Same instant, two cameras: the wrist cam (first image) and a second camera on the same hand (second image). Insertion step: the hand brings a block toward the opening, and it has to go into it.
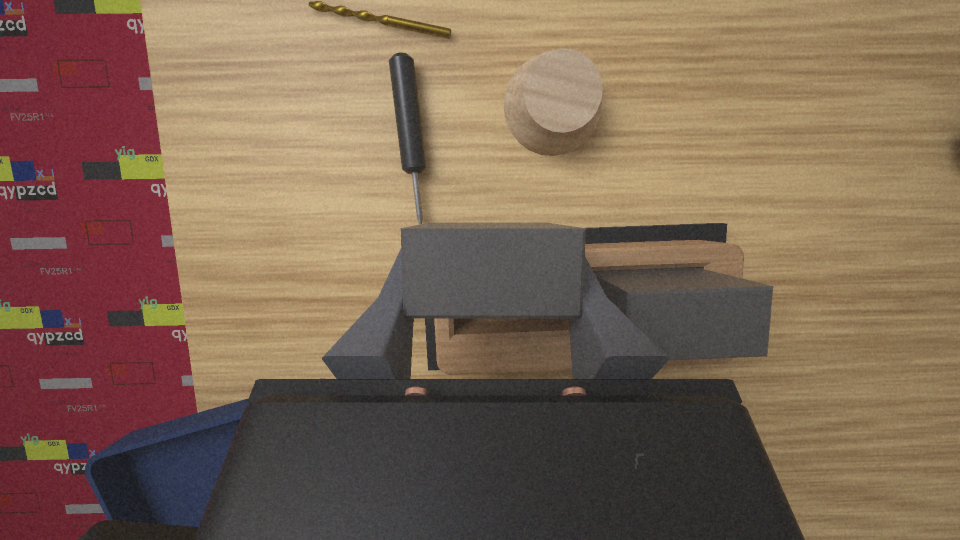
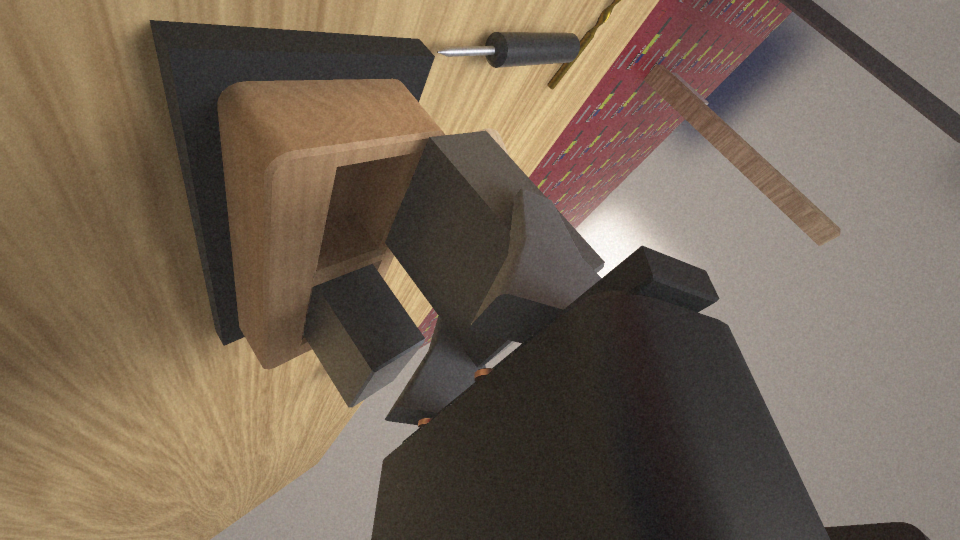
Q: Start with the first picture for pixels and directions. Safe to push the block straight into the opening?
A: No. Roll the block 2 degrees counterclockwise, as seen from its back end. Shift the block 9.4 mm right and 22.0 mm down in the image. Then guide it straight in.
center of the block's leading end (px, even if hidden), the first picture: (488, 251)
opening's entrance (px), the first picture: (511, 304)
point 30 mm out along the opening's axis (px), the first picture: (520, 326)
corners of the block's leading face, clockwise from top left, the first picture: (432, 224), (544, 224), (543, 278), (433, 278)
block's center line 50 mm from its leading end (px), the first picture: (492, 271)
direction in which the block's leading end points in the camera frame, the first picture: [0.00, -0.15, 0.99]
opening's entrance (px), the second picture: (365, 220)
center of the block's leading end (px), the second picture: (430, 188)
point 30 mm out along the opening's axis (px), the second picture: (420, 296)
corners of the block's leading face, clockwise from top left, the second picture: (429, 137), (480, 131), (431, 223), (386, 238)
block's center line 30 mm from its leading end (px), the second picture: (485, 255)
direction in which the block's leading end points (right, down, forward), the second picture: [-0.61, -0.76, 0.23]
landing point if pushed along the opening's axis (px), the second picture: (429, 187)
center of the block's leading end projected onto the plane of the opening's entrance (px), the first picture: (488, 251)
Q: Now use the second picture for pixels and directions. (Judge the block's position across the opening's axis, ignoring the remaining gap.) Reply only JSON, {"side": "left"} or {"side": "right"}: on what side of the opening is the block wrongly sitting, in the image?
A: {"side": "right"}
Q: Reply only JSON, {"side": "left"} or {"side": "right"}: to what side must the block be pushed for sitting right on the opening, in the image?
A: {"side": "left"}
